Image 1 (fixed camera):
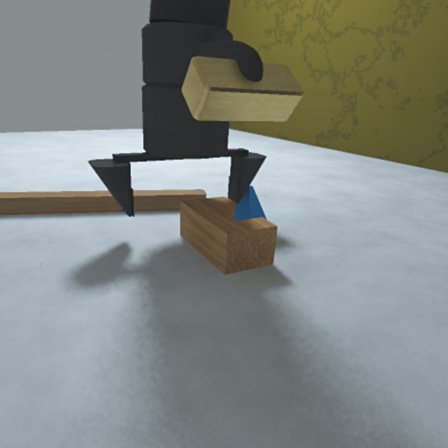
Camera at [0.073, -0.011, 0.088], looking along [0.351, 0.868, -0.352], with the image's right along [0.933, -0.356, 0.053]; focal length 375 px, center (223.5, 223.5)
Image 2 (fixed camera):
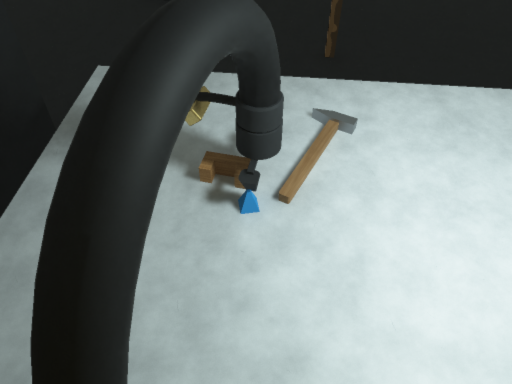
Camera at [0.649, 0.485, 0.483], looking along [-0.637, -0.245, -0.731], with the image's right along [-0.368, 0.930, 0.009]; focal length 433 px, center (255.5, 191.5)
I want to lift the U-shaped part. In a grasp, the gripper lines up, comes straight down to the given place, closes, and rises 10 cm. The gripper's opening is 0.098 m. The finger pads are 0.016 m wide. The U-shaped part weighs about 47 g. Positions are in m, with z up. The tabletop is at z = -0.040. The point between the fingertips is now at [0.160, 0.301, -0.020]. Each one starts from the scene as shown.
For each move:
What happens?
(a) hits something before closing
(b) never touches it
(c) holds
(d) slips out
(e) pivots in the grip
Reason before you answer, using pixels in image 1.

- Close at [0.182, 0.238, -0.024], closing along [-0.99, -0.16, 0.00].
Open fingertips: [175, 245] and [282, 226]
Their height above the table: 0.016 m
Way in: clear.
The fingers overlap it by 0.015 m from their tips.
Width at the pads: 0.042 m
Once gripped, the pads press on it head-on.
Weight: about 47 g
Center of mass: [220, 231], 0.015 m horizontally from the middle of where it's gripped
The pads can hold that.
Answer: c

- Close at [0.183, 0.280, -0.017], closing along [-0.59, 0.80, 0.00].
Open fingertips: [173, 198] and [266, 222]
Their height above the table: 0.023 m
Way in: clear.
The fingers overlap it by 0.008 m from their tips.
Width at the pads: 0.030 m
Once gripped, the pads press on it head-on.
Weight: about 47 g
Center of mass: [220, 231], 0.032 m horizontally from the middle of where it's gripped
The pads can hold that.
Answer: c

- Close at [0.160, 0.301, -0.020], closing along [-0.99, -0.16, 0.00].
Open fingertips: [131, 214] and [231, 201]
Their height above the table: 0.020 m
Way in: clear.
Between the pads: nothing. They close 0.004 m to the side of it.
Answer: b

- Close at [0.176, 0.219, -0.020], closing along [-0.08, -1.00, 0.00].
Open fingertips: [217, 218] and [259, 272]
Their height above the table: 0.020 m
Way in: a finger hits the U-shaped part at [212, 206].
Answer: a

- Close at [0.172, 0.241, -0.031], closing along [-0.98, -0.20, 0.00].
Open fingertips: [161, 256] and [268, 234]
Their height above the table: 0.009 m
Way in: clear.
The fingers overlap it by 0.023 m from their tips.
Width at the pads: 0.019 m
Once gripped, the pads press on it head-on.
Weight: about 47 g
Center of mass: [220, 231], 0.011 m horizontally from the middle of where it's gripped
The pads can hold that.
Answer: c
